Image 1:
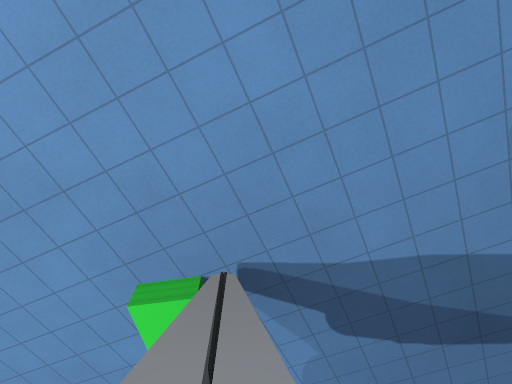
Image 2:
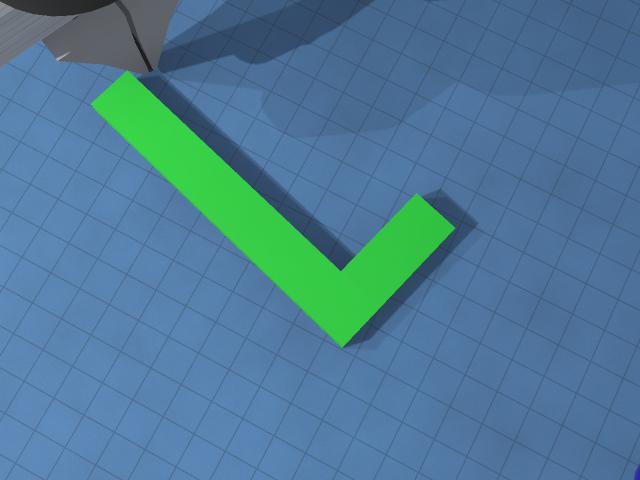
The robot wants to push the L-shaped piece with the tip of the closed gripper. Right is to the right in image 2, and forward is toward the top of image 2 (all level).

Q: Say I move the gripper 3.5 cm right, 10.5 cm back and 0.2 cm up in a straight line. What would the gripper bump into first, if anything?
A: The L-shaped piece
